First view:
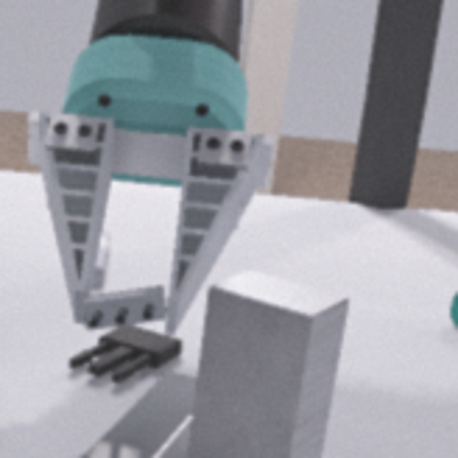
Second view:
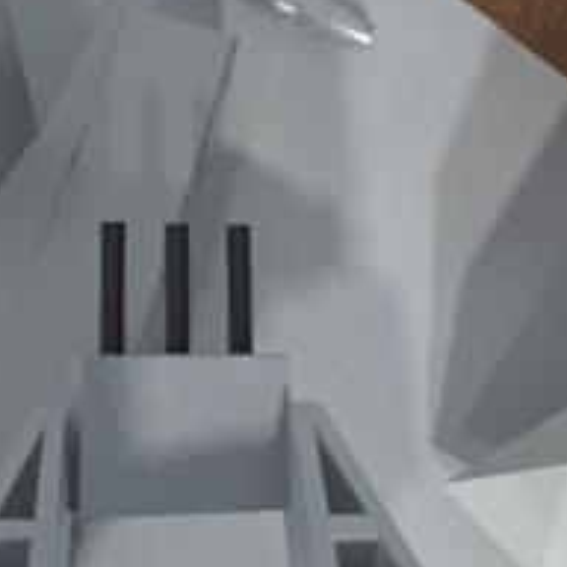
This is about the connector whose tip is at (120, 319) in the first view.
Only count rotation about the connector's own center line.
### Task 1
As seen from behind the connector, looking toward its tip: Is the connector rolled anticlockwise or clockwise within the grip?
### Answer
clockwise
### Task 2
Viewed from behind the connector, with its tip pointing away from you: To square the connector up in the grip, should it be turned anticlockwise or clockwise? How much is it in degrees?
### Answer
anticlockwise, 14.5°
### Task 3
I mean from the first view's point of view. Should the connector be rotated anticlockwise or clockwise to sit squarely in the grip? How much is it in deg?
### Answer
clockwise, 14.5°
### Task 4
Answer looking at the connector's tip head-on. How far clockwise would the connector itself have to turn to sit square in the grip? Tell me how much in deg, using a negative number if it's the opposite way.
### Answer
14.5
